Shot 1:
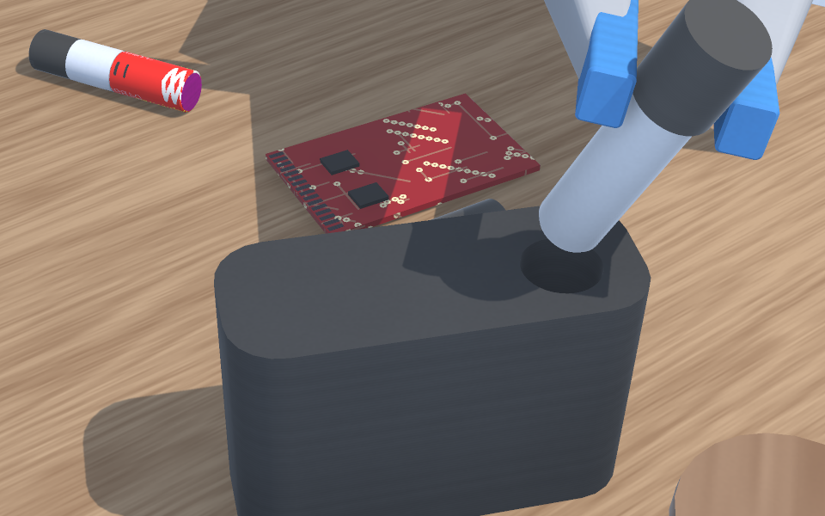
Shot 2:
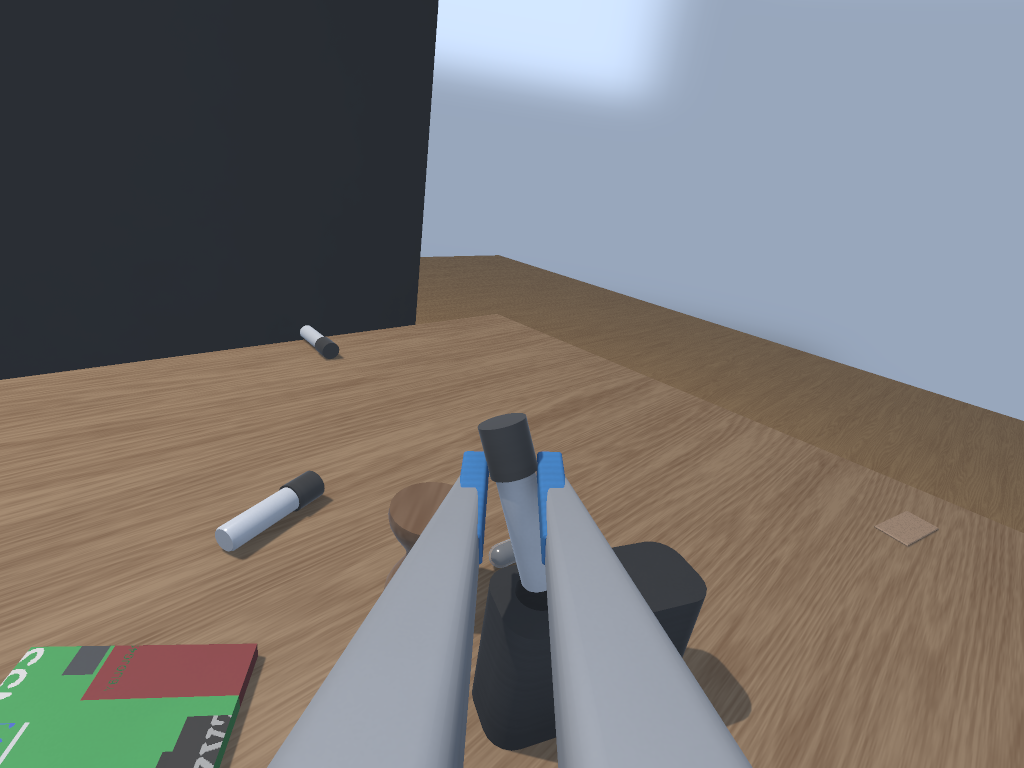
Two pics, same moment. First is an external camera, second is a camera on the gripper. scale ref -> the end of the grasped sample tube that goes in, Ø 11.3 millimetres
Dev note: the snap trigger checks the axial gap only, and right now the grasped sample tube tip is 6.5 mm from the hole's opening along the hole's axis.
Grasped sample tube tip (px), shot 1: (567, 225)
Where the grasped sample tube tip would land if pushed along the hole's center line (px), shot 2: (537, 598)
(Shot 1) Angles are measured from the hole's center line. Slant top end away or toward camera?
away
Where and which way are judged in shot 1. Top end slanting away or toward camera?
toward
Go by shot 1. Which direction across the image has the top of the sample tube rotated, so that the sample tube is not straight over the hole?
Right
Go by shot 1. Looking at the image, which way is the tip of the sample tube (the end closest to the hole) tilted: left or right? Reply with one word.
left
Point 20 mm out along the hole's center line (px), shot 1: (574, 168)
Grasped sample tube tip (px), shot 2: (541, 581)
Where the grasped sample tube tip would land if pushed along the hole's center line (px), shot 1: (563, 256)
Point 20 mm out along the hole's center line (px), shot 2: (549, 539)
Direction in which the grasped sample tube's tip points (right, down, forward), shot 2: [0.23, 0.95, 0.19]
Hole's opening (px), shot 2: (537, 592)
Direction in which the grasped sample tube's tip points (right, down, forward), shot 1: [-0.36, 0.52, 0.78]
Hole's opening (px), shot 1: (561, 265)
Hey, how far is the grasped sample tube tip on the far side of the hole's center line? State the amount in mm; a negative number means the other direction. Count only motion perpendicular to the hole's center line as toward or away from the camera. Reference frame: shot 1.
2
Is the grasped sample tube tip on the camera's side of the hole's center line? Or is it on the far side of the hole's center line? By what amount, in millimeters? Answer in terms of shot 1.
2 mm to the far side
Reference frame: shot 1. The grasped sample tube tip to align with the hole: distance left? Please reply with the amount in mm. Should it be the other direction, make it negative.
0
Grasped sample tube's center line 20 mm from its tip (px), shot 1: (625, 155)
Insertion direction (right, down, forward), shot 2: [-0.14, 0.91, 0.39]
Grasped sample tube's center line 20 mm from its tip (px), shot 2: (525, 518)
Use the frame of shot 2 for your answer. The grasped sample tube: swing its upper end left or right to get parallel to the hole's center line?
Right
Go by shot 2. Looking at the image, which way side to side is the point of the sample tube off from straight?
Right
